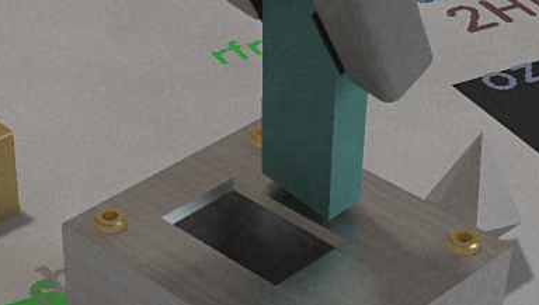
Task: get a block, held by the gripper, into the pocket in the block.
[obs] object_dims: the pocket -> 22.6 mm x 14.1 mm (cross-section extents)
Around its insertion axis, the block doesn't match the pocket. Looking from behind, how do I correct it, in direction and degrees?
Counter-clockwise by 3°

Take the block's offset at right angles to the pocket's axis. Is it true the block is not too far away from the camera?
No

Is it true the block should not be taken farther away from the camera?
Yes

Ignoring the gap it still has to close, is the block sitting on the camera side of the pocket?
No

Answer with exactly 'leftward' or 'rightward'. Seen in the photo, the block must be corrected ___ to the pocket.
leftward

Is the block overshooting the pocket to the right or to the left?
right

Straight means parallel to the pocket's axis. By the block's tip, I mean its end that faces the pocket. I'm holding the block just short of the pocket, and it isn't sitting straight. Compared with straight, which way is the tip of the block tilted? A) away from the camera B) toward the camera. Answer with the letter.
A

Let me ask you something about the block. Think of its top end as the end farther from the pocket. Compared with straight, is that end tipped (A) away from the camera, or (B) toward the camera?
B
